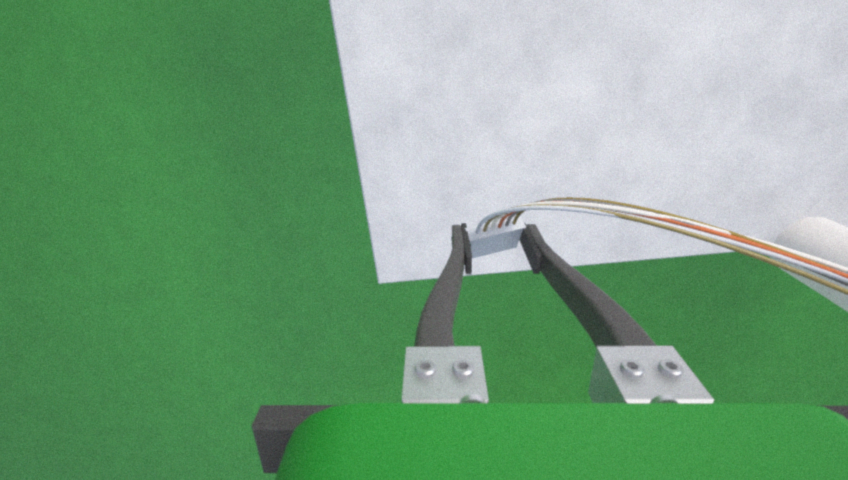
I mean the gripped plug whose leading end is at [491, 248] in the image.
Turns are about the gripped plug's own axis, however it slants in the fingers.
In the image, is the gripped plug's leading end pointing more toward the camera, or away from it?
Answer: away

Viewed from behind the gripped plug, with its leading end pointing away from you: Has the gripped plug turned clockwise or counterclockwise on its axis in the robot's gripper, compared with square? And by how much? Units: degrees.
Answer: 15 degrees counterclockwise

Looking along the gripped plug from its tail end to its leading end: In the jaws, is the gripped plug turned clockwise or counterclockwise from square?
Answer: counterclockwise

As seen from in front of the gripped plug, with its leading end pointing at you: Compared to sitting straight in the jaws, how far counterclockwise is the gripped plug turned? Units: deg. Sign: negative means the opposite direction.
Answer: -15

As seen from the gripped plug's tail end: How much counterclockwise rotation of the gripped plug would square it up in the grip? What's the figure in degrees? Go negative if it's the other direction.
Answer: -15
